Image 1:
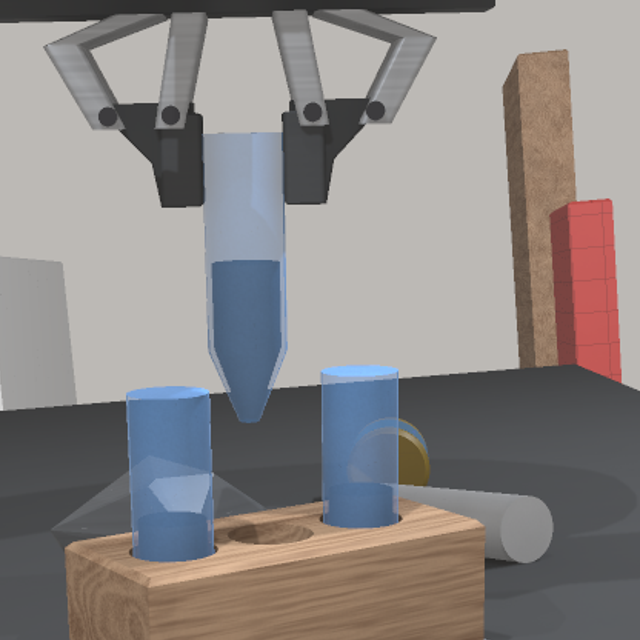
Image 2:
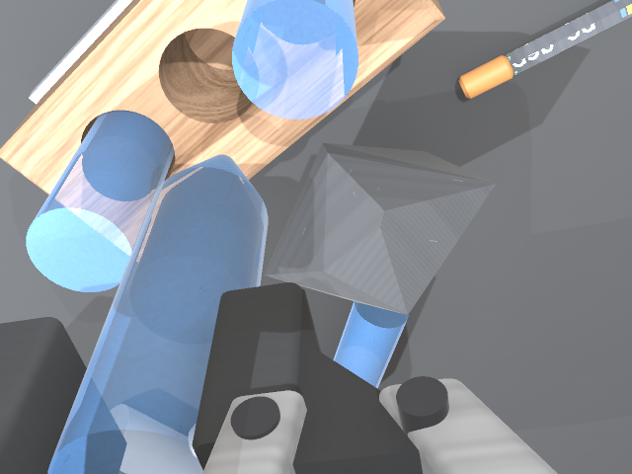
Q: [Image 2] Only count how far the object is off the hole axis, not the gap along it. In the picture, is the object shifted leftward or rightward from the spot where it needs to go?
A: It's shifted rightward.
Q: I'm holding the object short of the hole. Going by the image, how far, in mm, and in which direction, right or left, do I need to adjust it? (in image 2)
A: 7.9 mm, left
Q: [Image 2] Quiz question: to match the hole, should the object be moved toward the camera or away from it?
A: Toward it
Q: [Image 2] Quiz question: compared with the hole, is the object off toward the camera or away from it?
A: Away from it
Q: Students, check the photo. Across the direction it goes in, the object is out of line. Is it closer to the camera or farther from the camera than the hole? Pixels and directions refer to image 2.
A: Farther
